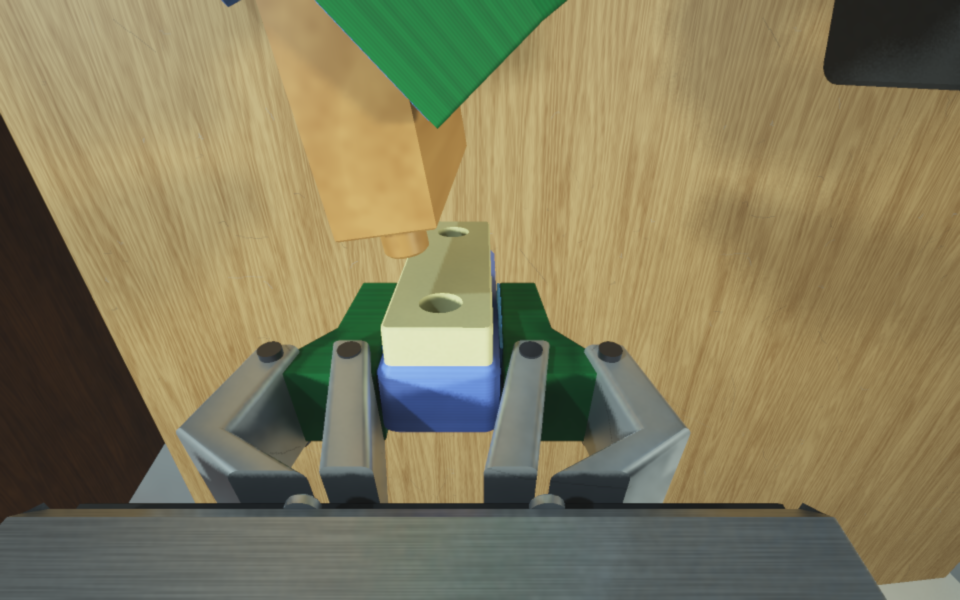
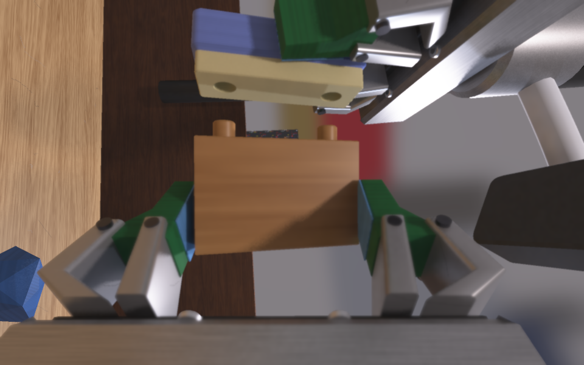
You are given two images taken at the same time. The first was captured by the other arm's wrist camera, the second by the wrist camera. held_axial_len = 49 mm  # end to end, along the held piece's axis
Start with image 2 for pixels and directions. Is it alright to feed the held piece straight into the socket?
No. Tilt the held piece's rear end 9 degrees nearer to the camera, pivoting on its leading end. Twist it 3 degrees anticlockwise, as seen from its rear end. Shift the held piece 0.0009 m to the right and 0.0046 m nearer to the camera. Then slide it straight in.
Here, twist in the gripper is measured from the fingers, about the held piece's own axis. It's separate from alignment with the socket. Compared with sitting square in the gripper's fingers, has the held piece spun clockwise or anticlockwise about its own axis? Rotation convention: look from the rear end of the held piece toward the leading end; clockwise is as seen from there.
clockwise
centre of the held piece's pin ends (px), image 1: [425, 213]
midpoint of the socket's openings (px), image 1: [448, 261]
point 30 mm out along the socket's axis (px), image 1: [443, 123]
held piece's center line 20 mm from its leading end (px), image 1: [403, 118]
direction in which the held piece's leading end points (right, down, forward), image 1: [0.16, 0.86, 0.48]
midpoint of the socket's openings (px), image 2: [280, 92]
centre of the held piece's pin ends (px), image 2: [277, 124]
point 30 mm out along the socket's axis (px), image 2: [280, 167]
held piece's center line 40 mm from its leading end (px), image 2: [278, 223]
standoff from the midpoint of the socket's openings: 0.0113 m
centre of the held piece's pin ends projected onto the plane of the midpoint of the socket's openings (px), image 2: [277, 97]
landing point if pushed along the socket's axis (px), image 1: [427, 261]
